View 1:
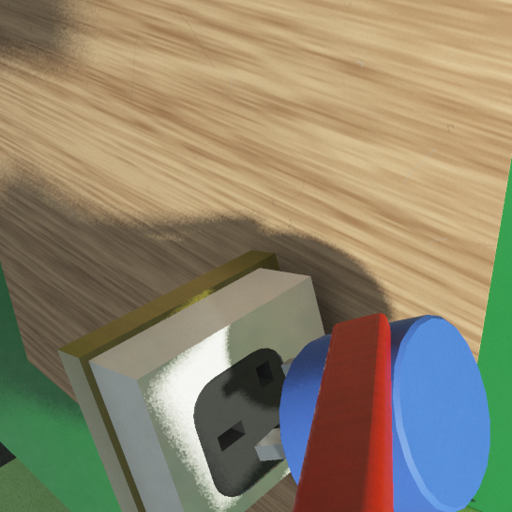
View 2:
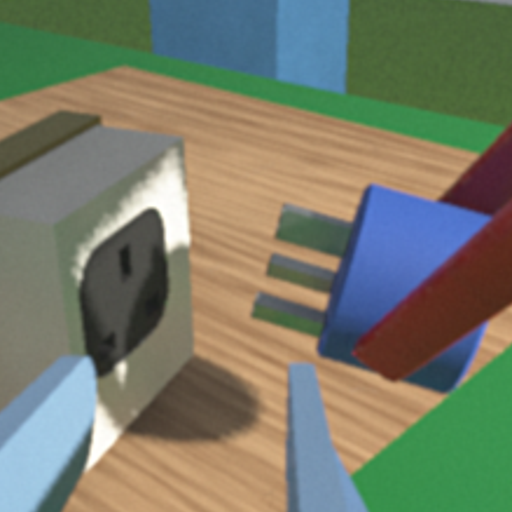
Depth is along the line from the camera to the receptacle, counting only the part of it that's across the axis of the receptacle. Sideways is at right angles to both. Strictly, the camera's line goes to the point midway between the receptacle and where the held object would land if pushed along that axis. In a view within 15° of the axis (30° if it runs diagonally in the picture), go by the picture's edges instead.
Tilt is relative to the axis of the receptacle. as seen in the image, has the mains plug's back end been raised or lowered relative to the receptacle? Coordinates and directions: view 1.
it's been raised.
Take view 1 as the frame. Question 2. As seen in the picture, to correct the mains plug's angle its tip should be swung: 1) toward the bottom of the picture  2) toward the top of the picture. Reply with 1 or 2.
2
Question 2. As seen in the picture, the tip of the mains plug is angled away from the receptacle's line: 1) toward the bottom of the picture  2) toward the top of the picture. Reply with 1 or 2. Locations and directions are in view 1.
1
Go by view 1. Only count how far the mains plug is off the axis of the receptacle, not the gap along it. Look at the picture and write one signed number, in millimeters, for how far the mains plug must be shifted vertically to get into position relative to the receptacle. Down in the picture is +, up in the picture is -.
+1.4 mm
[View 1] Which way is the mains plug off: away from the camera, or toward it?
toward
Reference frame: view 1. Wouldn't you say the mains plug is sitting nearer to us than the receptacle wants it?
Yes
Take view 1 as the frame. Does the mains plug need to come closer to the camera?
No.
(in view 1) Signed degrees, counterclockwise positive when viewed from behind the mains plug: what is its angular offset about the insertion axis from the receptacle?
-4
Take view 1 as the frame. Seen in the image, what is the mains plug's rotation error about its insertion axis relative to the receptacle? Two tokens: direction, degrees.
clockwise 4
